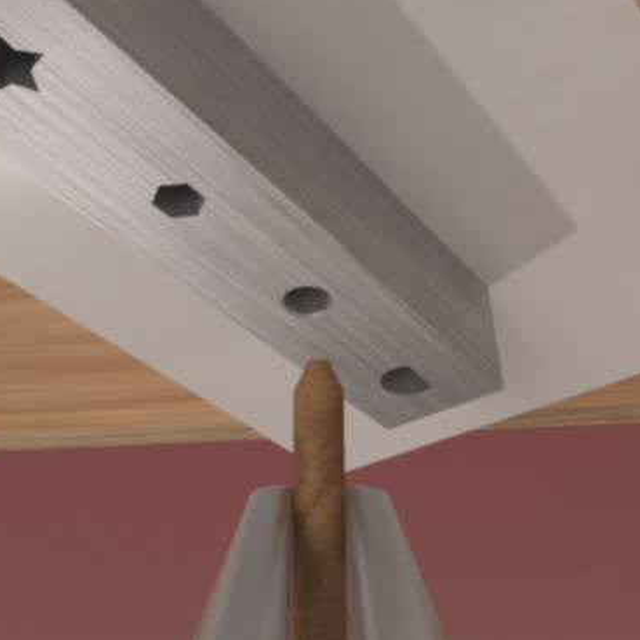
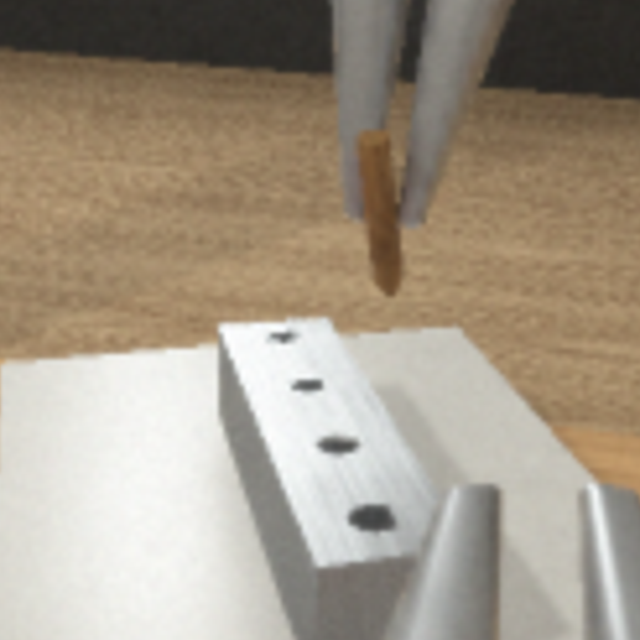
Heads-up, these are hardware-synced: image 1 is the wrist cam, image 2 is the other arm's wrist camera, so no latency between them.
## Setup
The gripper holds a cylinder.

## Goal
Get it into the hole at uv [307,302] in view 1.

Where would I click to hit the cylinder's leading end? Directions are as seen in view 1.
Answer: (318, 361)

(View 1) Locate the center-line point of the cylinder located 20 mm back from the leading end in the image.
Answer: (319, 497)

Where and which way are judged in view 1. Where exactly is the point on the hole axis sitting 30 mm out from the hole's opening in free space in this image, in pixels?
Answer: (306, 442)

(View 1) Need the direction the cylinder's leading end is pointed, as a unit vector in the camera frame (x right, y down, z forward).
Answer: [0.00, -0.93, 0.37]

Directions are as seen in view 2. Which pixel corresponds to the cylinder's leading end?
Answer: (390, 293)

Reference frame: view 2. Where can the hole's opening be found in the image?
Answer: (338, 444)

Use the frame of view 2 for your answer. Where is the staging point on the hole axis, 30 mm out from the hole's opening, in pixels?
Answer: (341, 320)

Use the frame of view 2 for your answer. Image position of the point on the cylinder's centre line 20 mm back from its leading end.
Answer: (382, 224)

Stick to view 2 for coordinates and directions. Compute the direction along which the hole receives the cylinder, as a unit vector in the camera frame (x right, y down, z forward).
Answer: [-0.05, 0.98, 0.19]

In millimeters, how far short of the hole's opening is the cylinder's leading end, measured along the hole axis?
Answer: 29 mm

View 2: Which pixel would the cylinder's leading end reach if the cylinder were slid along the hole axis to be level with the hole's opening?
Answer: (387, 406)

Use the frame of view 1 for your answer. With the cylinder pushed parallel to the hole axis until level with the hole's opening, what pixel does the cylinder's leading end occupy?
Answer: (317, 218)

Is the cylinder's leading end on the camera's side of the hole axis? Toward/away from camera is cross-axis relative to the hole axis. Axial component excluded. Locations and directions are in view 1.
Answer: Yes

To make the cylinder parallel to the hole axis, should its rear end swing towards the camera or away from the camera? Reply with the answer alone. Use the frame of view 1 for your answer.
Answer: Towards

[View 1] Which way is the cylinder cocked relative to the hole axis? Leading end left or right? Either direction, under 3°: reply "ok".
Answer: ok

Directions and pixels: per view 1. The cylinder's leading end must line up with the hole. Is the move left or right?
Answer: Left

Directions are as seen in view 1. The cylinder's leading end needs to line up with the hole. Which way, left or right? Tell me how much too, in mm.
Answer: 2 mm left
